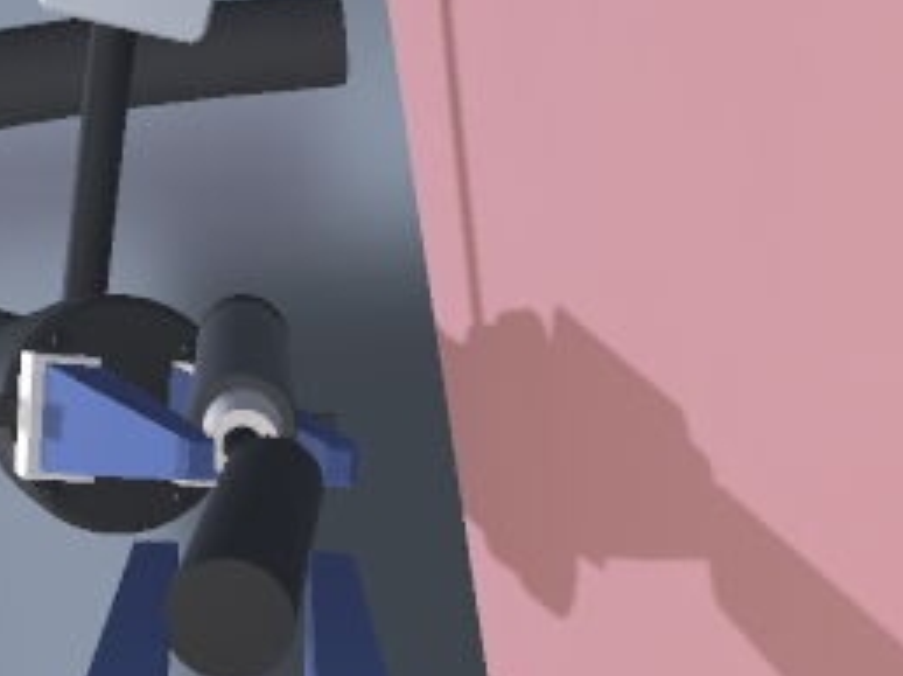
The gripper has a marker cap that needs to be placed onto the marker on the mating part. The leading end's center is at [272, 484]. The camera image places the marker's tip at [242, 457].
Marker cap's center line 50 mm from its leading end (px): [235, 598]

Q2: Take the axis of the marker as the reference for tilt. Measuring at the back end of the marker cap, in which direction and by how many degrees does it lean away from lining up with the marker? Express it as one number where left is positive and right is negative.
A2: +7°

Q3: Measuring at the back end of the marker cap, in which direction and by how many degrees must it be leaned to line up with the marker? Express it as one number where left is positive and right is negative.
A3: -7°

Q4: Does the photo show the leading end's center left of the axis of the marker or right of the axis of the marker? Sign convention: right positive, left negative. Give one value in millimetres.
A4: +5.0

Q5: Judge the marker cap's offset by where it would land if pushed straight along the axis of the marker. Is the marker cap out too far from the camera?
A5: Yes

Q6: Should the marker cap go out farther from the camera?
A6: No
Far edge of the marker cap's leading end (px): [273, 533]
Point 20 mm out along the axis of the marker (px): [242, 496]

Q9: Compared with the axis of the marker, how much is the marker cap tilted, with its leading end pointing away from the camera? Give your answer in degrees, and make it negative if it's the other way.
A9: +1
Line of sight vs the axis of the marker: 18°
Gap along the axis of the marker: 1.8 mm
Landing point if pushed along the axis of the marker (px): [272, 481]
